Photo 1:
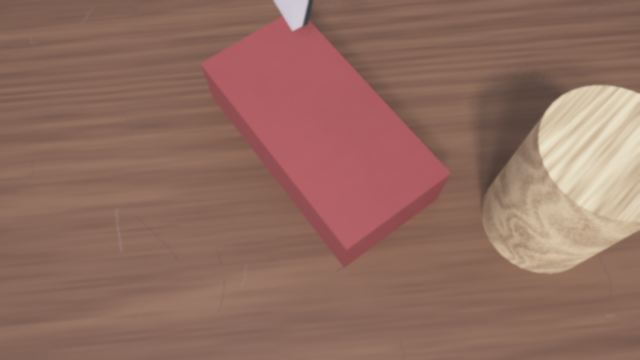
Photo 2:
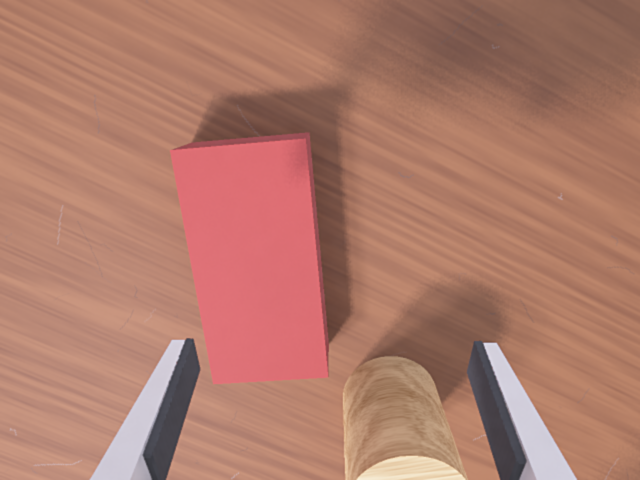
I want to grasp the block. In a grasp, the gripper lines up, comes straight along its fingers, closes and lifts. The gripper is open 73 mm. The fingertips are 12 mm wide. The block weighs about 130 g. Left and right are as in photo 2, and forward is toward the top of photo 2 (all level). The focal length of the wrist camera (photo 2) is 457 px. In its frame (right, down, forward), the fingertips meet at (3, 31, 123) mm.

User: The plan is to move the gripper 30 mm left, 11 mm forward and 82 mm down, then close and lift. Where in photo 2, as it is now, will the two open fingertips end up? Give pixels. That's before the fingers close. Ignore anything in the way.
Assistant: (181, 229) and (349, 229)

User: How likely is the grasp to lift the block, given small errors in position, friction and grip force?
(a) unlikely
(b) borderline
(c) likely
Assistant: c

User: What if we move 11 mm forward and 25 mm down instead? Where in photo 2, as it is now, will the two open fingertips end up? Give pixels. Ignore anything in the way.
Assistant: (217, 281) and (450, 282)

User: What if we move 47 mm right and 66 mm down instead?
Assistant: (357, 266) and (540, 267)
